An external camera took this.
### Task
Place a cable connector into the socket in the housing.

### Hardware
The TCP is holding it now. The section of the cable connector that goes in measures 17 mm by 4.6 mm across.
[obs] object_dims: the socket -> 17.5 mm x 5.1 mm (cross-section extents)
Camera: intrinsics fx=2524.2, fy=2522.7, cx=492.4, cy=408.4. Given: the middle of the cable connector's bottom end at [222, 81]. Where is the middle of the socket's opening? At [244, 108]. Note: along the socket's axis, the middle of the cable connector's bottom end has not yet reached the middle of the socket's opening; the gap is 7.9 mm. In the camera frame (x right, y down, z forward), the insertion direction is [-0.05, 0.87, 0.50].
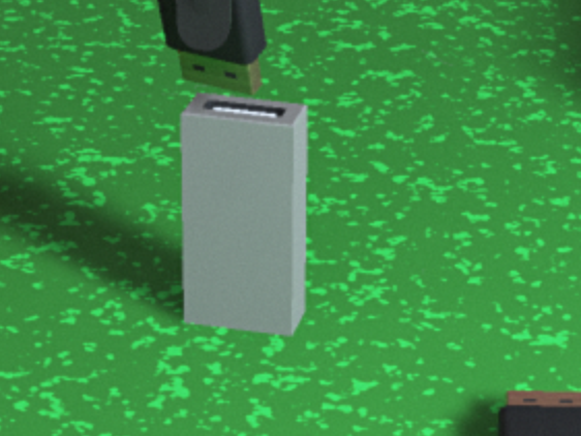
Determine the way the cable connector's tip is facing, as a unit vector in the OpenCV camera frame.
[0.06, 0.70, 0.71]
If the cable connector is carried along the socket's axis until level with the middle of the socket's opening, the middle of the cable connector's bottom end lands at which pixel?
[222, 116]
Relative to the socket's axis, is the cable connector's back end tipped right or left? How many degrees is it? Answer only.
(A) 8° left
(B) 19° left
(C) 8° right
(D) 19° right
A
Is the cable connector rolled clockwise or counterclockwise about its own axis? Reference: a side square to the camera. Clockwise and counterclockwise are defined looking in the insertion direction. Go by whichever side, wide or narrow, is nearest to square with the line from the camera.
Clockwise
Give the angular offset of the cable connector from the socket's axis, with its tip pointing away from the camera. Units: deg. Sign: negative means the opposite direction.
15
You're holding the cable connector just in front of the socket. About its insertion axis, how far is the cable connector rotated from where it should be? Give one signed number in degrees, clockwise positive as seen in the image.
+14°
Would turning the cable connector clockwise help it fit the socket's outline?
No.
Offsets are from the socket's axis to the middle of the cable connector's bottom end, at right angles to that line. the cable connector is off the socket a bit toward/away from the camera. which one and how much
toward, 4.5 mm
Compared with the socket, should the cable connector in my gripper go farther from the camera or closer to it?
It should go farther from the camera.
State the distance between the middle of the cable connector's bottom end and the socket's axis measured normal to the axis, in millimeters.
6.4 mm
